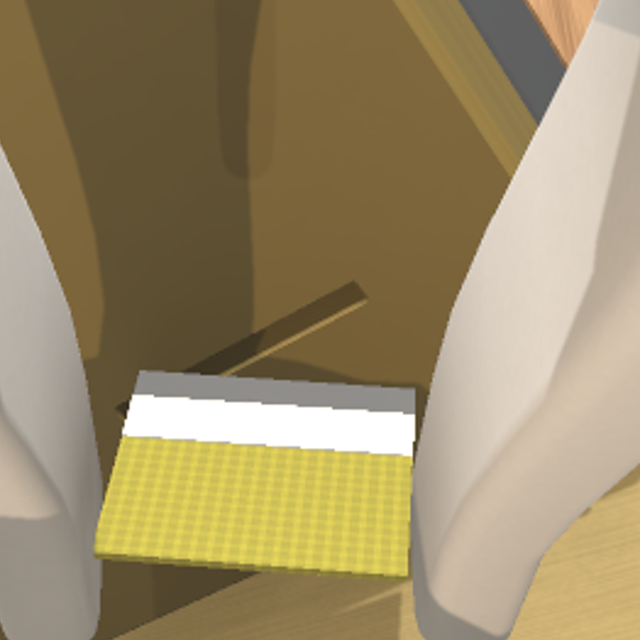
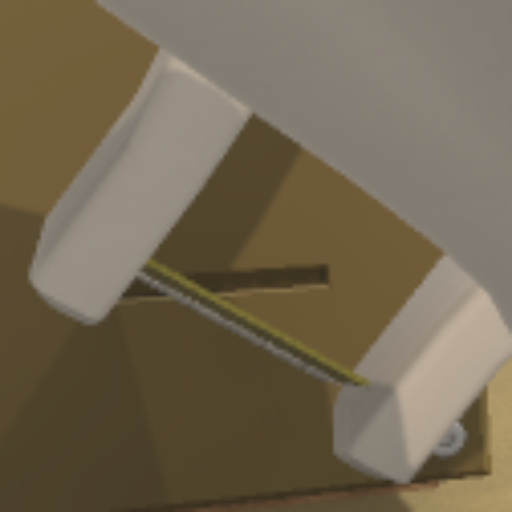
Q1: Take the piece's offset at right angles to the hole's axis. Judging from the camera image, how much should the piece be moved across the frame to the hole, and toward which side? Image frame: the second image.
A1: 1.7 mm toward the left
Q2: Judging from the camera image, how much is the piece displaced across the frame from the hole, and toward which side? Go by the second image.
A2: 1.7 mm toward the right
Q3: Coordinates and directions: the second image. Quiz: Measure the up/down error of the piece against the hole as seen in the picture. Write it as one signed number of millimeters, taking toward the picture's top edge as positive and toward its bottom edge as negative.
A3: -3.9 mm
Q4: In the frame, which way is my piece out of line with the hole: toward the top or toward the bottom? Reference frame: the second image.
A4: bottom
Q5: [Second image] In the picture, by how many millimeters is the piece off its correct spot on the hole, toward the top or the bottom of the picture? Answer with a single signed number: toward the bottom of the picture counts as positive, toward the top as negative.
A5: +3.9 mm
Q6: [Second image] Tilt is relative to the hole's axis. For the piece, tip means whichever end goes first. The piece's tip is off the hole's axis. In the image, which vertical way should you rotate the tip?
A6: Up
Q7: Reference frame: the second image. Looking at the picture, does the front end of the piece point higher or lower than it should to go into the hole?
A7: lower
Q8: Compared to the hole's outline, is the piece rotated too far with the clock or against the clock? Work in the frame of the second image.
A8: with
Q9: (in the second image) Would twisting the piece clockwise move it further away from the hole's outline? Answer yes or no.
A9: Yes
